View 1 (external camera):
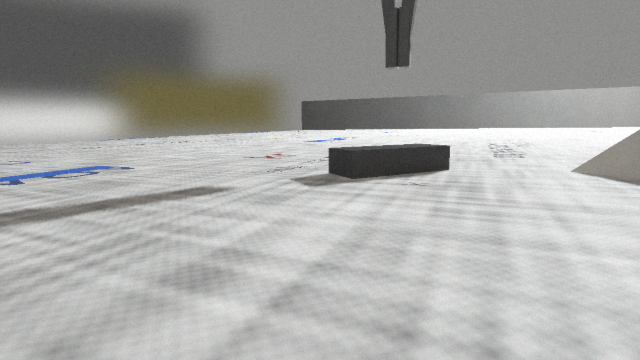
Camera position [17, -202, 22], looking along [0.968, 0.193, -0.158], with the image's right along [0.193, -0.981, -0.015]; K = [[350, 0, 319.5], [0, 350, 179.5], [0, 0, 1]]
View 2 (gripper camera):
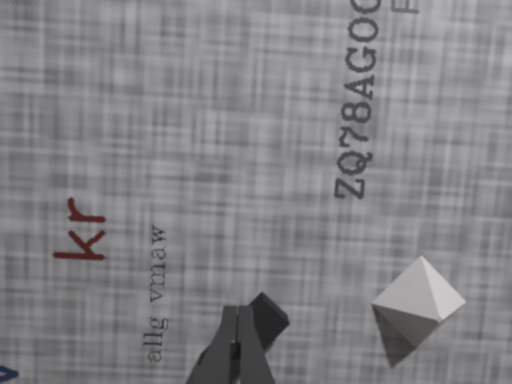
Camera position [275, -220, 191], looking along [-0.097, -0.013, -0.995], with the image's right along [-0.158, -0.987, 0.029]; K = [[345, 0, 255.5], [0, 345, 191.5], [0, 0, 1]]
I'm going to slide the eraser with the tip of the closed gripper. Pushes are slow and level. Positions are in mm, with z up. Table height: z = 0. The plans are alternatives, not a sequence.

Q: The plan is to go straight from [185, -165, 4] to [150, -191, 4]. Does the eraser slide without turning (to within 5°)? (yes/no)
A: no

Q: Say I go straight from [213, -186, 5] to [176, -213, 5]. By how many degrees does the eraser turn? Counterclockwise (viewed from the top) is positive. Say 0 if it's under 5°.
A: -41

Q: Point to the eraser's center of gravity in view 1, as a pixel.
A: [389, 159]

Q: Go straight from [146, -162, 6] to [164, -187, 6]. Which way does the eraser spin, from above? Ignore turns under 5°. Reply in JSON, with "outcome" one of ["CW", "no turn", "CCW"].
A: {"outcome": "no turn"}

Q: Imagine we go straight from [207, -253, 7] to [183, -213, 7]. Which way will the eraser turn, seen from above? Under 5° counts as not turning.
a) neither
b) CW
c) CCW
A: a

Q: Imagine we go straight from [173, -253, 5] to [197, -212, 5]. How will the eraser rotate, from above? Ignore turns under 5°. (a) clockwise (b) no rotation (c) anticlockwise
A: c

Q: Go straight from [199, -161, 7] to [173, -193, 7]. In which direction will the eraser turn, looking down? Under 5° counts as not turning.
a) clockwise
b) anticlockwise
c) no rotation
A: b

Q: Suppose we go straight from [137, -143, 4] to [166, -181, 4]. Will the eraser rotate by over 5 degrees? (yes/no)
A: no

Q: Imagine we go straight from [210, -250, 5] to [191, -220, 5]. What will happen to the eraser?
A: It slides along with almost no turn.

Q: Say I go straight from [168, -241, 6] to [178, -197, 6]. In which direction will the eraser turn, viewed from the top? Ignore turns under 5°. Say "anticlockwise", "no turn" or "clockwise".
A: anticlockwise

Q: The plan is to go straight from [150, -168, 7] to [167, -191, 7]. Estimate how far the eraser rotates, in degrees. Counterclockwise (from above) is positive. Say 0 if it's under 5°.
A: 0

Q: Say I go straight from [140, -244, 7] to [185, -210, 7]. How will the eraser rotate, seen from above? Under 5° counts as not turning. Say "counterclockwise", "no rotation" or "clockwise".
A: counterclockwise
